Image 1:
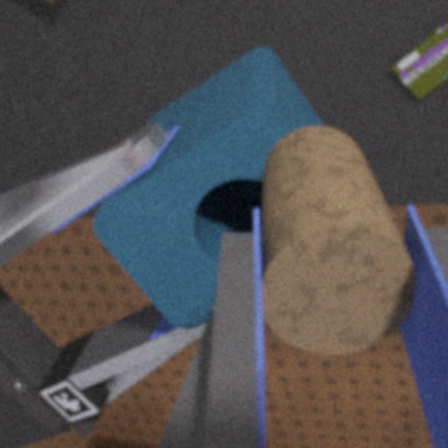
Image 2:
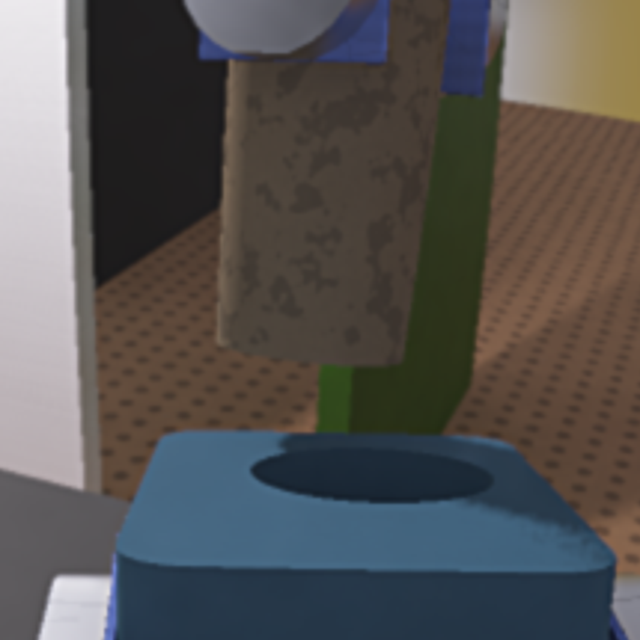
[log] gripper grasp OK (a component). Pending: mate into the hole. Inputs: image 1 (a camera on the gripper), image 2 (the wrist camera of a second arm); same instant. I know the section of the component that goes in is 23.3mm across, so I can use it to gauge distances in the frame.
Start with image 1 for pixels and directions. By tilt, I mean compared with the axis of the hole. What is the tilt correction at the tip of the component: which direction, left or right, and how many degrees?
Right, 1.9°
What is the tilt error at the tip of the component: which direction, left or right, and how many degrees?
Left, 1.9°
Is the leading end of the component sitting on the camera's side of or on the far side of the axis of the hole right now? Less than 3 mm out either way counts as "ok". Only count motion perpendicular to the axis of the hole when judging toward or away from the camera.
Camera's side
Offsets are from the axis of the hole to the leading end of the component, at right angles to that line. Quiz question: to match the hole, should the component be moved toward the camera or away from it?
Away from it
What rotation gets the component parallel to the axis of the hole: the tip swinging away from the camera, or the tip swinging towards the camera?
Away
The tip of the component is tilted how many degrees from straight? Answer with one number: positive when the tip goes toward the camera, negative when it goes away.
+3.7°
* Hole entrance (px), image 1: (244, 226)
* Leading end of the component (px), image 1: (314, 173)
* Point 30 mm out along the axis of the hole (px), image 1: (238, 296)
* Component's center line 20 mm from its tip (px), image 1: (324, 221)
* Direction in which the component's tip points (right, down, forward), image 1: [-0.01, -0.44, 0.90]
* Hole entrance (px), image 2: (372, 472)
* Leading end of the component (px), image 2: (309, 350)
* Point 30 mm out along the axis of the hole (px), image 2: (382, 166)
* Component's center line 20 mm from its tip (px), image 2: (326, 177)
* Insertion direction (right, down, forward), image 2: [-0.01, 0.97, 0.24]
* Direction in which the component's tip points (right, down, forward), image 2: [-0.08, 0.97, 0.25]
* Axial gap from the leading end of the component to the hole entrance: 9.3 mm
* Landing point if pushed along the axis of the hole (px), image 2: (307, 428)
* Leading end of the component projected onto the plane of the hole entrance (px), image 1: (312, 158)
